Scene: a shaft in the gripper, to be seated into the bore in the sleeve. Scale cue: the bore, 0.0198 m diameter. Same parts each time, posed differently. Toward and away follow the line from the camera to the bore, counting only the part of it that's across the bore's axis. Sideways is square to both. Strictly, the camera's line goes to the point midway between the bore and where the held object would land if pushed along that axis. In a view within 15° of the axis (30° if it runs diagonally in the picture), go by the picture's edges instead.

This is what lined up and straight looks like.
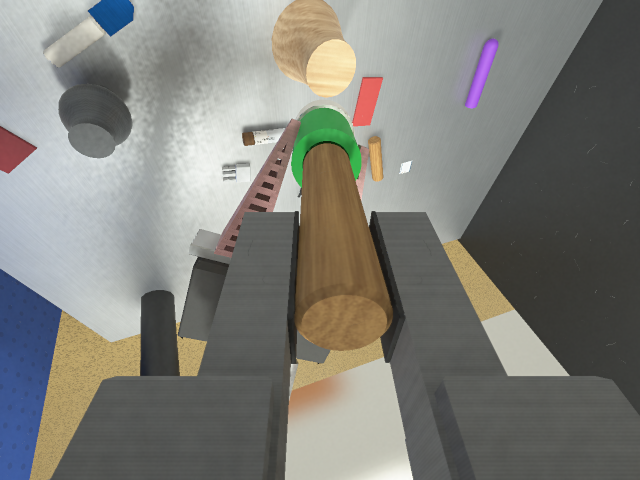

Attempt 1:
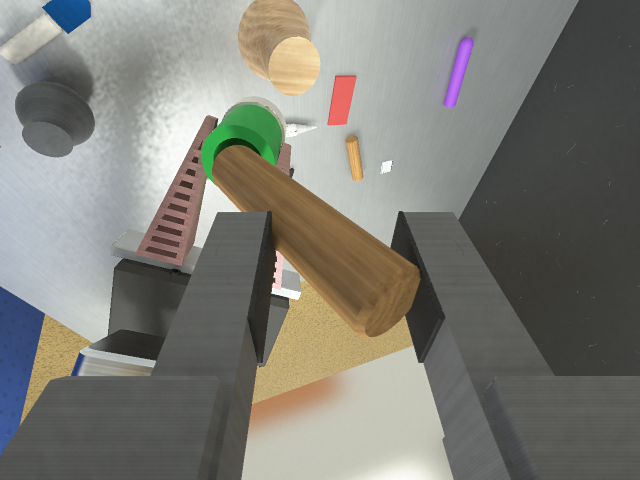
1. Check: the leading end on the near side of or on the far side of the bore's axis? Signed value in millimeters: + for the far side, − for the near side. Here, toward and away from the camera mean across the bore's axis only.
0
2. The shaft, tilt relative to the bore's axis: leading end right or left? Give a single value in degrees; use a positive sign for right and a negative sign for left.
-30
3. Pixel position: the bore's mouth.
(238, 163)
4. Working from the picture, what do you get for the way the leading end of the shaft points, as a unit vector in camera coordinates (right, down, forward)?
[-0.57, -0.52, 0.64]

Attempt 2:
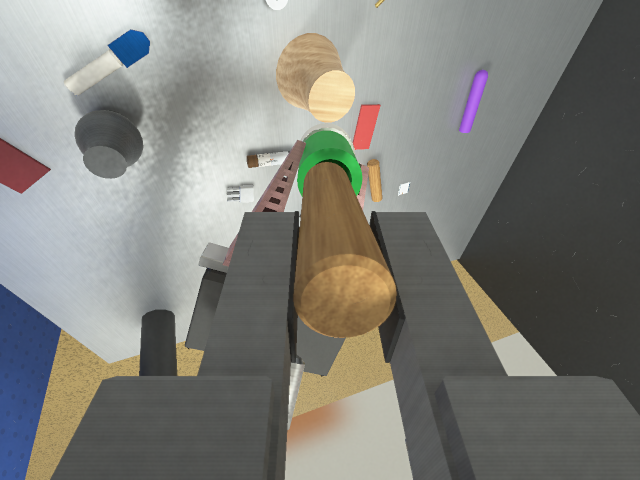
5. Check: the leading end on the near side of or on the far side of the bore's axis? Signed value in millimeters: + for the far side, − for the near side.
-1
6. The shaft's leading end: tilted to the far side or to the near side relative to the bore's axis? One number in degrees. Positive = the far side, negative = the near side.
5
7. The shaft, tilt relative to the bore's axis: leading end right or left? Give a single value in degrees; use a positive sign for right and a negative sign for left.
-1
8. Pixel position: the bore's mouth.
(329, 181)
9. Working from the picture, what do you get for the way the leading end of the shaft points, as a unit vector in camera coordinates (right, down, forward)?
[0.00, -0.45, 0.89]

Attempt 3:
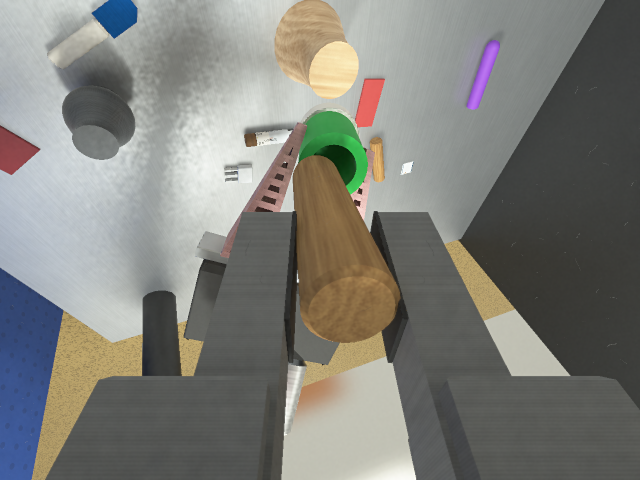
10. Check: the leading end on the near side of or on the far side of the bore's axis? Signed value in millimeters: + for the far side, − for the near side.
3
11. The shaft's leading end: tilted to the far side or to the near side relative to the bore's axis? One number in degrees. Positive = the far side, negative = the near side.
5
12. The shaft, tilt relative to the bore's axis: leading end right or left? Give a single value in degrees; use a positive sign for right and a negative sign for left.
-5
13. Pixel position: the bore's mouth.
(332, 168)
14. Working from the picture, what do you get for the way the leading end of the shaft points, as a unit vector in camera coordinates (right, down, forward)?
[-0.07, -0.50, 0.86]

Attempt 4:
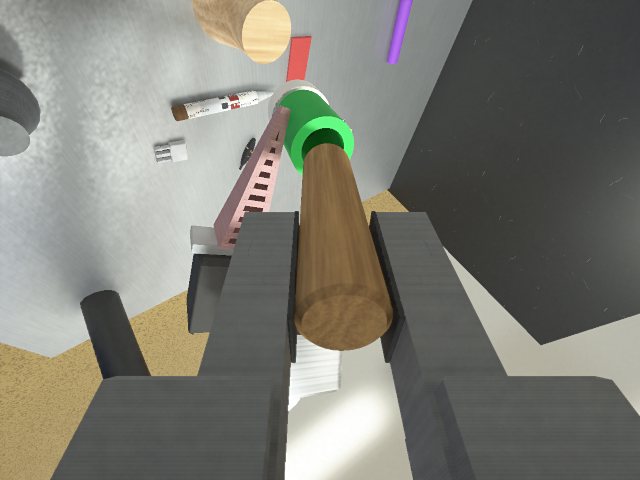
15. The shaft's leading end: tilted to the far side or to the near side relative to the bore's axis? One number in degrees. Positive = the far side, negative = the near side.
15
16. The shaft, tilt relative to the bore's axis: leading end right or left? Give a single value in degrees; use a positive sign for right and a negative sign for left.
9
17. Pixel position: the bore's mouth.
(323, 150)
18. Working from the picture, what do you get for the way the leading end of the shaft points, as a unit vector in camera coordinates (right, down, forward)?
[0.00, -0.59, 0.81]
